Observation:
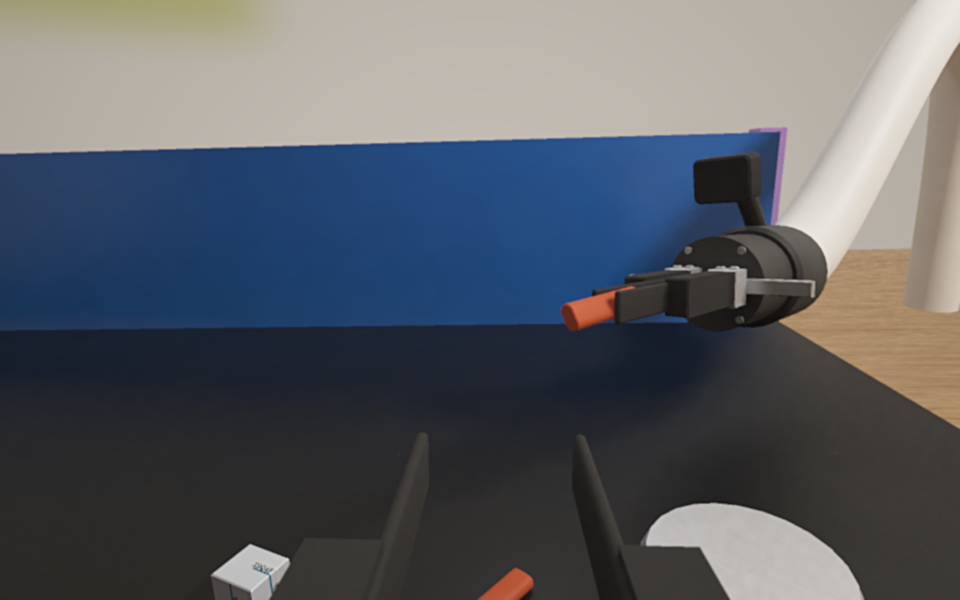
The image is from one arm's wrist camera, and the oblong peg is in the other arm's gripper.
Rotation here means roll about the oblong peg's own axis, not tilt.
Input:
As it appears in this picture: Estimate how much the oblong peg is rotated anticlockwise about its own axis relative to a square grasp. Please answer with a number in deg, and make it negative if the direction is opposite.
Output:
27

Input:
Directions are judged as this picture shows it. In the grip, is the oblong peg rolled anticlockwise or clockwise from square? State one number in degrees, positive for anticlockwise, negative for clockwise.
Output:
27

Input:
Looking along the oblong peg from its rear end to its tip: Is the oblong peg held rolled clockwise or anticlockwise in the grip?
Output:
clockwise

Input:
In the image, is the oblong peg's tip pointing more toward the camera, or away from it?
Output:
toward

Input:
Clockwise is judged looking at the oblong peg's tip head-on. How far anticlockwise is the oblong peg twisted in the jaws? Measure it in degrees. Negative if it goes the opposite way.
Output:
27
